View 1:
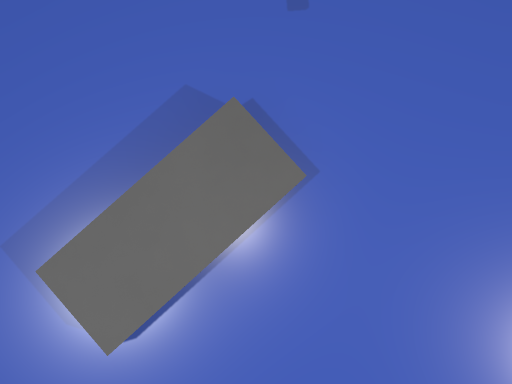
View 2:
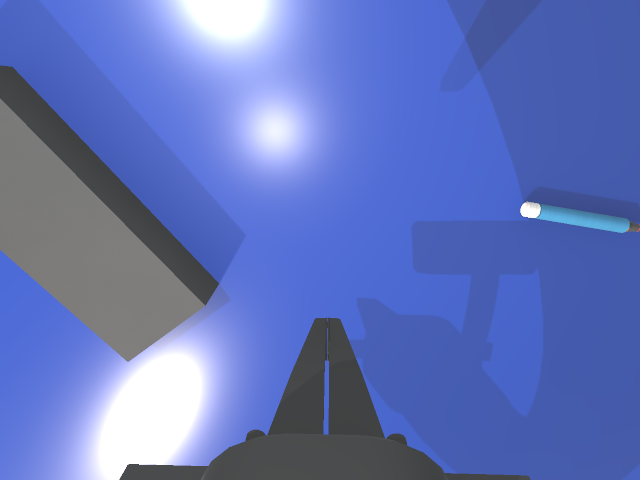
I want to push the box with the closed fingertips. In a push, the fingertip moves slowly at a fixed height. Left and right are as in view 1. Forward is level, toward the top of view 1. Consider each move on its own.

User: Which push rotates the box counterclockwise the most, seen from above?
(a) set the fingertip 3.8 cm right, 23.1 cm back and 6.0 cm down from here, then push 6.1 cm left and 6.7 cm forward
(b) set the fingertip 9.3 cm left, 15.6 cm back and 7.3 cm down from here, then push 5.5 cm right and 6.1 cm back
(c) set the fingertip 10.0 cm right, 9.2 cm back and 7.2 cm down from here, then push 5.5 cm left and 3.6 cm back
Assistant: (b)

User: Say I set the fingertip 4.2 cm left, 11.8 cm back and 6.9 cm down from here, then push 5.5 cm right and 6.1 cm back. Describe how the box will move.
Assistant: It slides, and turns clockwise by about 25° (seen from above).

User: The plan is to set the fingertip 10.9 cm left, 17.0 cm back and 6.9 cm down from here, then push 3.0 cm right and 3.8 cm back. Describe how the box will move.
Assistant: It slides, and turns counterclockwise by about 15° (seen from above).

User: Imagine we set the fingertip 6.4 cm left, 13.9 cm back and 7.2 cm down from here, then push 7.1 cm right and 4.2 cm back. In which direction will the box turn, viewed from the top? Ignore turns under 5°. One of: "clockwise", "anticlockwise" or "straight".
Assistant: anticlockwise

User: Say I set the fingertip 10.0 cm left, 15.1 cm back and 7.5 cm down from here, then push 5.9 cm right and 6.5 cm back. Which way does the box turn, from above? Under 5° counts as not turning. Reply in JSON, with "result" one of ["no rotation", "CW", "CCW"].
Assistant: {"result": "CCW"}

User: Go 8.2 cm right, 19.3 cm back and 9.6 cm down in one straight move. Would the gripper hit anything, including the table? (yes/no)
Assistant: yes

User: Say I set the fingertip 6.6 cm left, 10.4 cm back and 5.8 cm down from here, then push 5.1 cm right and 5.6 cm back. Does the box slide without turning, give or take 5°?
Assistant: Yes

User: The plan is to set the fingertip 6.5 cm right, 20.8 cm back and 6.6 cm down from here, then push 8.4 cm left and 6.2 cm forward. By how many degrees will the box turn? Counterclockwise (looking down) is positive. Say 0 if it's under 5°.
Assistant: 30
